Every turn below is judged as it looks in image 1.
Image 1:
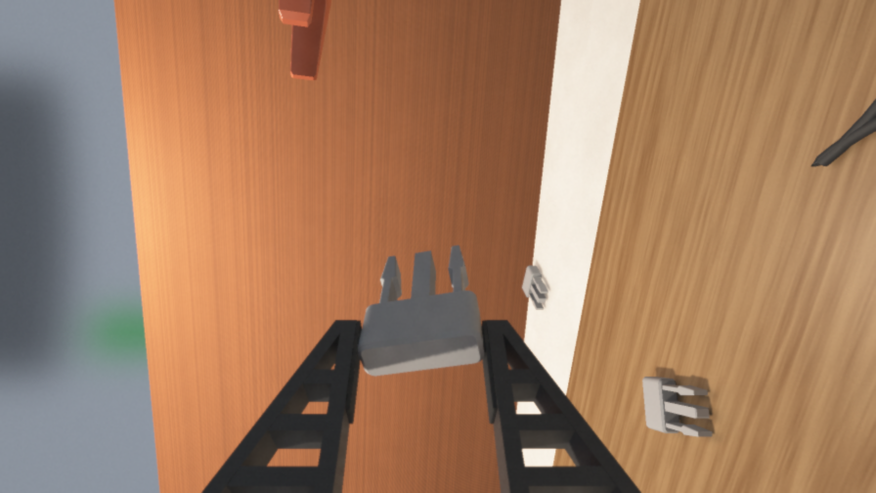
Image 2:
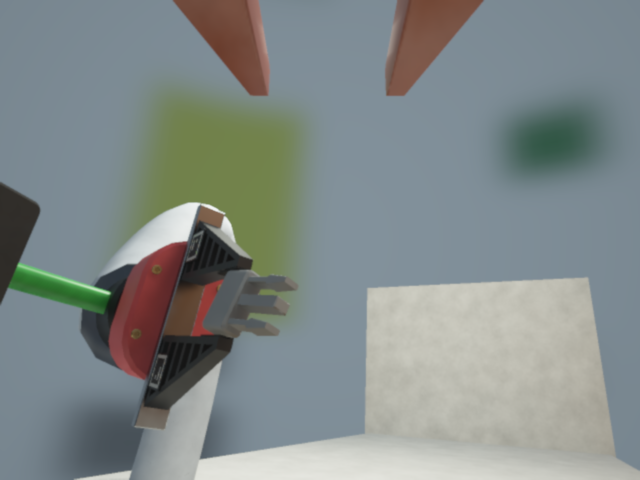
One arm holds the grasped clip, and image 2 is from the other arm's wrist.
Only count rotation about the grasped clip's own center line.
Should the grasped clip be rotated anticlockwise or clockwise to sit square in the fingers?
Clockwise
